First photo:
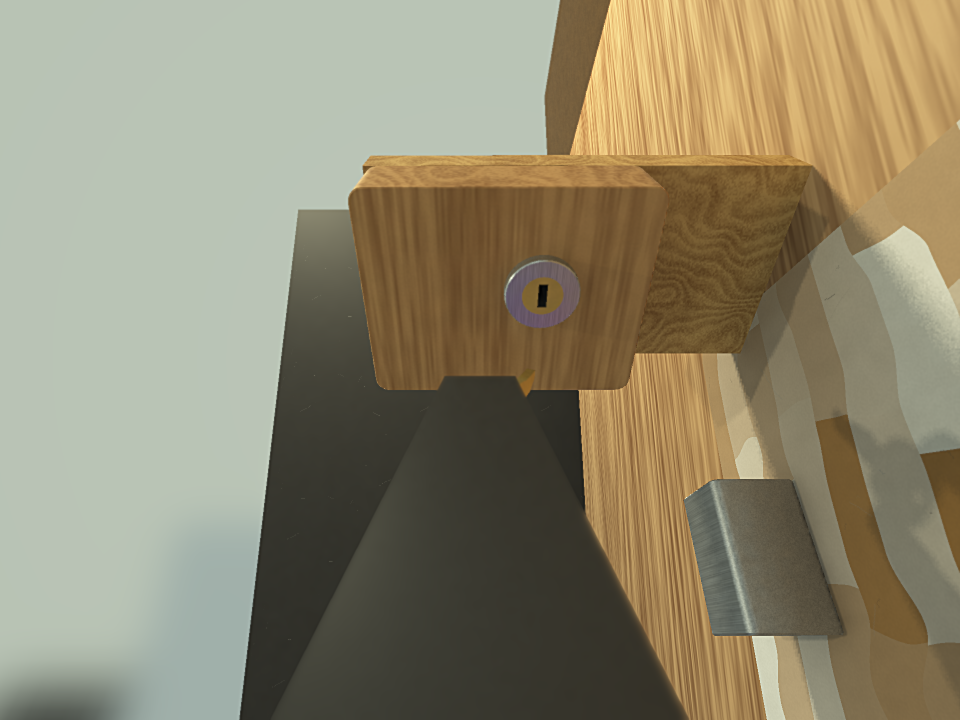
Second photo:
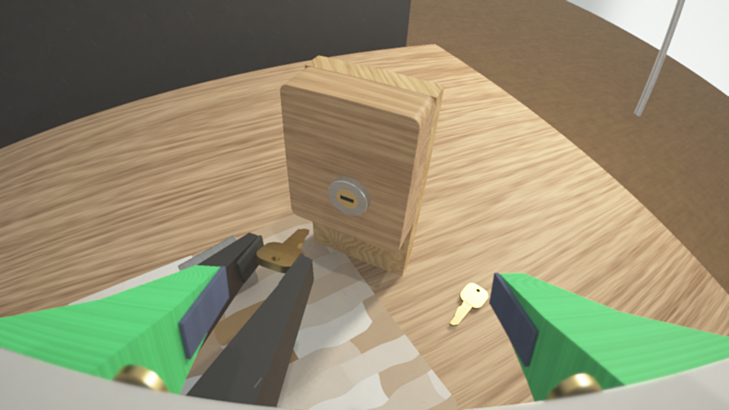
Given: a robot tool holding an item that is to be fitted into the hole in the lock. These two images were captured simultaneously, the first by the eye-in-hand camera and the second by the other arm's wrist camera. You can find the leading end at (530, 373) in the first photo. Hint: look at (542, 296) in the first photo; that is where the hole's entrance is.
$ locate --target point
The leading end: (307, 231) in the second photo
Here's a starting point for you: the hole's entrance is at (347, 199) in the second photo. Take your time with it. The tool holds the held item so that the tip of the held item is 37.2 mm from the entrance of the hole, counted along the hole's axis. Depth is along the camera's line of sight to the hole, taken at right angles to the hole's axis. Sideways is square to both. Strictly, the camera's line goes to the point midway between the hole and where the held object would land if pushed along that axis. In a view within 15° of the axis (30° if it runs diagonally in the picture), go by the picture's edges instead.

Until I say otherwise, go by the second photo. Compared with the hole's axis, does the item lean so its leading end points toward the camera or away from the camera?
Away
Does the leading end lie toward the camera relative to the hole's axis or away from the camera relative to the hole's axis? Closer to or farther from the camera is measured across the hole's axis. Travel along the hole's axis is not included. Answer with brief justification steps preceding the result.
The second photo: leading end at (307, 231), hole at (347, 199)
The first photo: leading end at (530, 373), hole at (542, 296)
Let g be the gap along the axis, d the offset away from the second photo's camera, and s the offset to the right in the second photo
s ≈ -6.9 mm
In the second photo it looks 25.2 mm out along the axis: 0.76 g + 0.65 d + 0.01 s = 25.2
In the first photo it looks -7.8 mm across the axis (right is positive): 0.75 d + 0.66 s = -7.8
Solving: g = 37.0 mm, d = -4.3 mm
Answer: Toward
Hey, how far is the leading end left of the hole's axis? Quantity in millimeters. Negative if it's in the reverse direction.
6.9
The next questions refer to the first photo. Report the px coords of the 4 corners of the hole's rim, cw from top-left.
(538, 284), (548, 284), (546, 307), (537, 307)
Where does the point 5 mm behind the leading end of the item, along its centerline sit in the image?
(524, 380)
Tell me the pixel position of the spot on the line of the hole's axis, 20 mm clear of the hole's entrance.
(549, 327)
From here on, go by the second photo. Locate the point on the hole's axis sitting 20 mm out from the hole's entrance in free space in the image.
(330, 221)
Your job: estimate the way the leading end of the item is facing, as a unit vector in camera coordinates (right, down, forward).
[0.23, -0.29, 0.93]
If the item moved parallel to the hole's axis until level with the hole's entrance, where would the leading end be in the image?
(340, 187)
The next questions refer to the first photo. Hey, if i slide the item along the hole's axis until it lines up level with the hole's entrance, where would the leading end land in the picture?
(521, 307)
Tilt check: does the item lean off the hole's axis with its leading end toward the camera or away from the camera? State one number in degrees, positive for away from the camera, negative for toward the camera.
14
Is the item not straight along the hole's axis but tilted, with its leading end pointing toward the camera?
No
